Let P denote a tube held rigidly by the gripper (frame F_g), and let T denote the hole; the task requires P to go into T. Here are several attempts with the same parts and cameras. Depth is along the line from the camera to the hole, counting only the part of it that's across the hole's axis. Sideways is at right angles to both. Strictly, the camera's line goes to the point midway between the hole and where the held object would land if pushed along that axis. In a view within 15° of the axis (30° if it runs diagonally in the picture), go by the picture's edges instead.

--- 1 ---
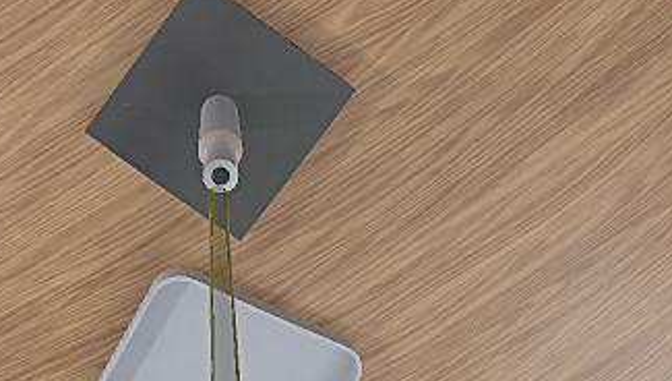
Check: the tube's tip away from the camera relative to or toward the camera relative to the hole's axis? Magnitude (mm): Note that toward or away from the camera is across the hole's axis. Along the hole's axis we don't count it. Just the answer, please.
away, 0.8 mm
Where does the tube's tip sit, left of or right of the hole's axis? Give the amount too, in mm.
left, 1.0 mm
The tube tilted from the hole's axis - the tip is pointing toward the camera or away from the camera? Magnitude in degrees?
toward, 4.7°
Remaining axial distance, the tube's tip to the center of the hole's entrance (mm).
Can't tell exactly at this size: roughly 0 to 25 mm. A closer look would settle it.

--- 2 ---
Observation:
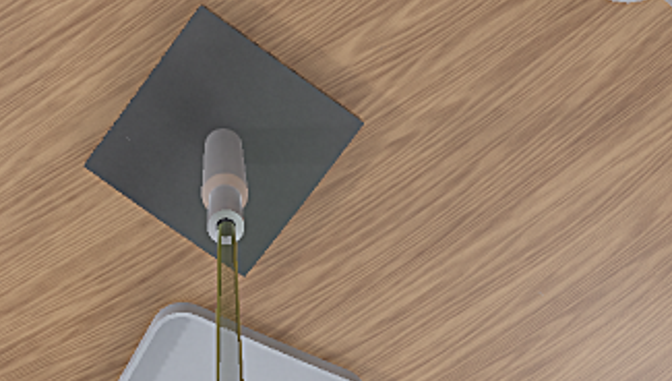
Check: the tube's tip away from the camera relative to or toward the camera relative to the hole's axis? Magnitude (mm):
toward, 0.3 mm
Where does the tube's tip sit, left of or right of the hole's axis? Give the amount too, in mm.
right, 0.2 mm
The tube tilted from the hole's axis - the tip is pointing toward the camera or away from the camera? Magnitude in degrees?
0.0°
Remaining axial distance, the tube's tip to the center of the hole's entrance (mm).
3.3 mm

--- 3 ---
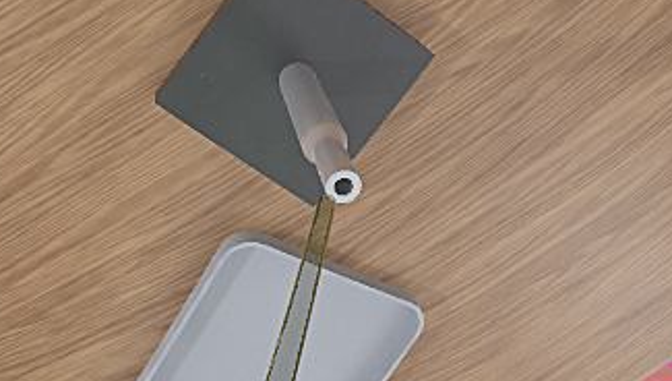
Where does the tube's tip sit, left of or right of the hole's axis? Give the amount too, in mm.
left, 7.0 mm
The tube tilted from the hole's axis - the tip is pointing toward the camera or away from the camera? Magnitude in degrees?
away, 10.4°
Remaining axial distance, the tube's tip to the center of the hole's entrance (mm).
10.3 mm

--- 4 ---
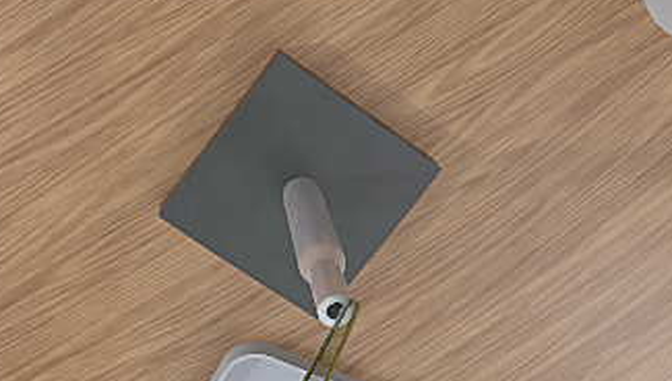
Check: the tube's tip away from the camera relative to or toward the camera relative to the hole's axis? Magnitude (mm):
toward, 0.3 mm
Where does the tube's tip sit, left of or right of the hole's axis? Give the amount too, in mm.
right, 5.6 mm
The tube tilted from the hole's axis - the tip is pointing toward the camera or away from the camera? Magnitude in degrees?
away, 17.2°
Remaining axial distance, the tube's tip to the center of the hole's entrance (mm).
1.2 mm

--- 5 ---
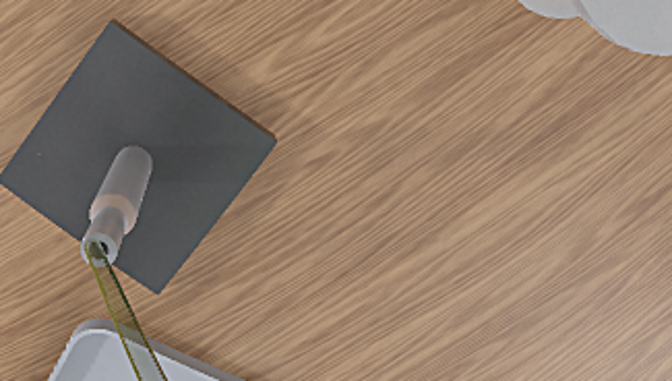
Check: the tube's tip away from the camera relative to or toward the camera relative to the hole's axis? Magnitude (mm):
toward, 1.3 mm
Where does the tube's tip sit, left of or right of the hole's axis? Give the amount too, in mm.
left, 2.4 mm
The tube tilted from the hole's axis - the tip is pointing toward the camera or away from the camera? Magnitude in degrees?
away, 7.8°
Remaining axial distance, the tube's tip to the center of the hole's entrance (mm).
2.7 mm

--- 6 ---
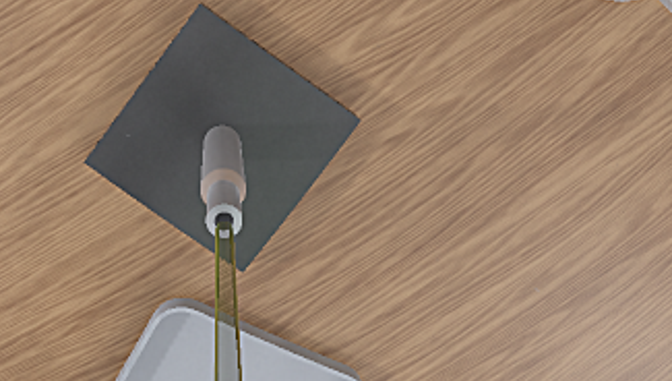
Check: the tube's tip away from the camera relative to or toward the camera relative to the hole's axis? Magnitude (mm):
0.0 mm
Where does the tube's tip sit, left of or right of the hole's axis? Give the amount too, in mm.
0.0 mm
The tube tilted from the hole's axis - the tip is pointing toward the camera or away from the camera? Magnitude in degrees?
0.0°
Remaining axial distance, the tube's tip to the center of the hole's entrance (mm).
8.9 mm

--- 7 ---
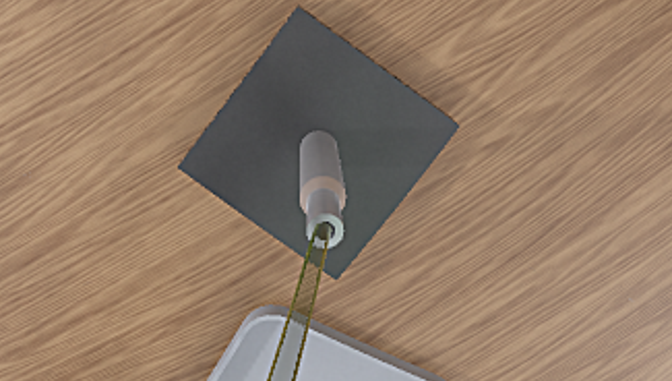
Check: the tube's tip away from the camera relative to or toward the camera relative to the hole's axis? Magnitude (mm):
toward, 1.3 mm
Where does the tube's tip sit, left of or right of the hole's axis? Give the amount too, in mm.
left, 0.9 mm
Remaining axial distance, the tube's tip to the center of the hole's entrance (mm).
2.7 mm
